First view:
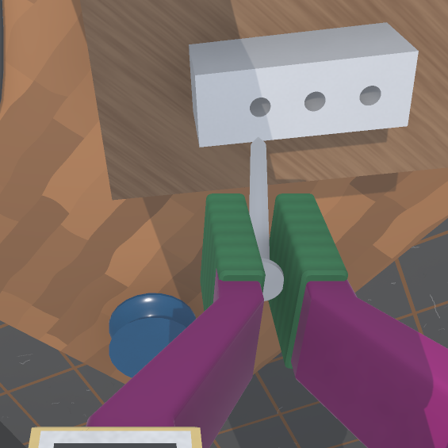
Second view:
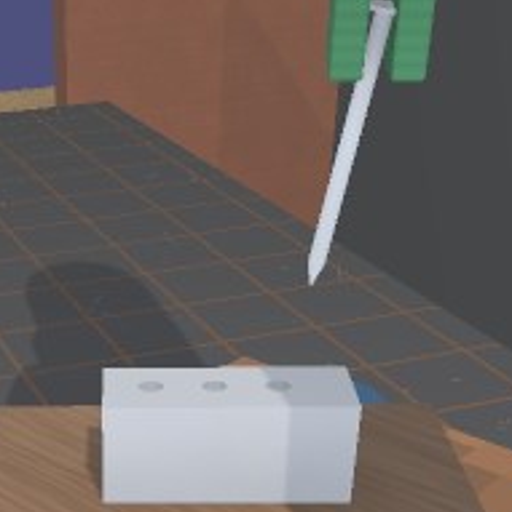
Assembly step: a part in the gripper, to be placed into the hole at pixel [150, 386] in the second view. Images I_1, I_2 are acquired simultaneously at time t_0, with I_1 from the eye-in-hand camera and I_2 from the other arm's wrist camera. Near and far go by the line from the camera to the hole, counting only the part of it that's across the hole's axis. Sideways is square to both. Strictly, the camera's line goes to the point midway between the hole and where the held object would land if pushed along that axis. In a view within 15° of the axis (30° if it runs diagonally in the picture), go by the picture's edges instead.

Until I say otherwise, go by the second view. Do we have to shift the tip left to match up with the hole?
Yes
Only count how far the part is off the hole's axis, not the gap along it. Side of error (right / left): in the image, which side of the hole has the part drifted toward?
Right
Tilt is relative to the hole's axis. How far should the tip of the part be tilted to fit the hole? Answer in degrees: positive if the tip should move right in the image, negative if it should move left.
+9°
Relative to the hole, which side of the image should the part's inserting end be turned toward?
Right
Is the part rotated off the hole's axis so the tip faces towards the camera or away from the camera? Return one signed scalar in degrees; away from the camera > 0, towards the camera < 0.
3
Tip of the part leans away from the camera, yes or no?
Yes
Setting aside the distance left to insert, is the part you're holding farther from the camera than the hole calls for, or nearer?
Nearer
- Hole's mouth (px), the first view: (370, 95)
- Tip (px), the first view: (258, 137)
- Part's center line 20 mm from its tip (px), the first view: (258, 174)
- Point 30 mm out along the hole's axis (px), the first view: (408, 145)
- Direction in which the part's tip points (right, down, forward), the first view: [0.16, -0.52, 0.84]
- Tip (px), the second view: (310, 284)
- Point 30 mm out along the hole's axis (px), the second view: (152, 266)
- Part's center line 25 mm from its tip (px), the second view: (339, 176)
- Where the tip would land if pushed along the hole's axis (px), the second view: (300, 393)
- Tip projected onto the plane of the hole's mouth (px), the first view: (242, 94)
